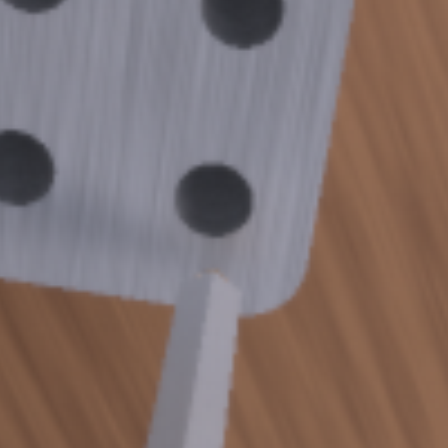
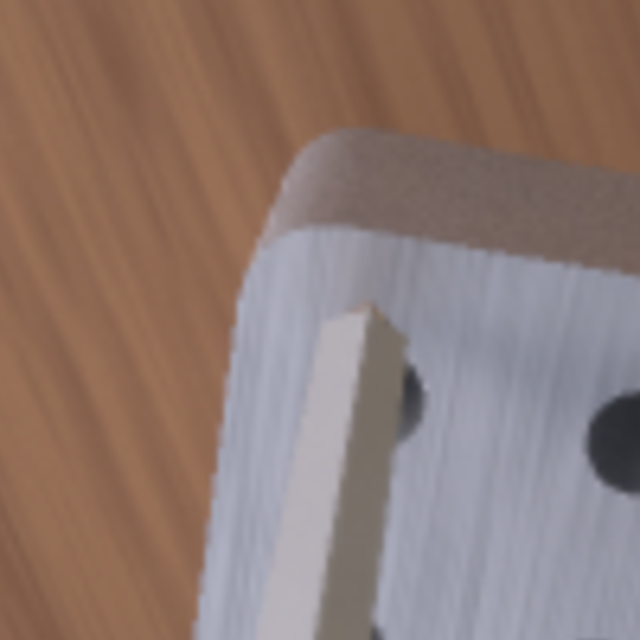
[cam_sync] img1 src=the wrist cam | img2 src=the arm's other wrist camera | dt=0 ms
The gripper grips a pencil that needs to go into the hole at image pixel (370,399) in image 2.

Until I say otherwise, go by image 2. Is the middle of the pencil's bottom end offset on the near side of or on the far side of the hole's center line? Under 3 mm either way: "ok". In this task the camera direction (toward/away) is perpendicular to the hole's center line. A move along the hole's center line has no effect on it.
near side
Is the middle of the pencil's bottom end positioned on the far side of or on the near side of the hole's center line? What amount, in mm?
10 mm to the near side
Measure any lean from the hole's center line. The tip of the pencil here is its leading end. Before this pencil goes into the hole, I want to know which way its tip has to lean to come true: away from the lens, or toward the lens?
Away from the lens
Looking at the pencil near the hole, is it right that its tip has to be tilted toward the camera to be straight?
No
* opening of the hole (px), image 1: (213, 200)
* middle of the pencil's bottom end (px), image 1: (214, 270)
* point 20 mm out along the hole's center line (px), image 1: (205, 258)
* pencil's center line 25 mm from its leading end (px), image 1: (203, 333)
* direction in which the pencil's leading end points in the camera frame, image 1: [-0.02, -0.46, 0.89]
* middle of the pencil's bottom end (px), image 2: (369, 307)
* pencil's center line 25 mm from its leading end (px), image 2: (354, 396)
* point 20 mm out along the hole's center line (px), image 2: (359, 458)
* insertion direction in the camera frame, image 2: [-0.02, -0.38, 0.92]
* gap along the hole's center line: 2 mm
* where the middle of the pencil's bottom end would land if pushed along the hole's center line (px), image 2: (370, 303)
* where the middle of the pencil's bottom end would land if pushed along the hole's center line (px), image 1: (214, 265)
